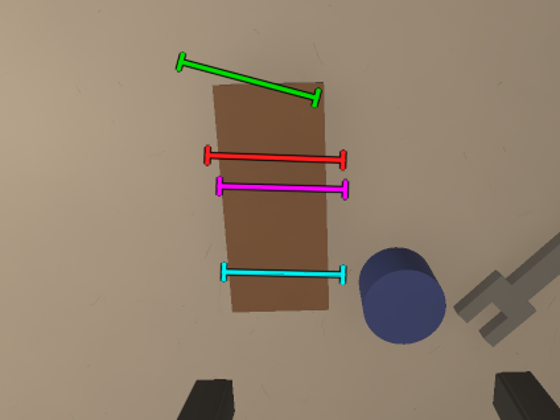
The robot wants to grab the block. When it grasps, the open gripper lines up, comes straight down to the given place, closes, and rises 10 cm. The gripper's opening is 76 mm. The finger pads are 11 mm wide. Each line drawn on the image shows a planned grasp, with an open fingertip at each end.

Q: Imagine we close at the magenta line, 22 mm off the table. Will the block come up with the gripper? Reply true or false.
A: true
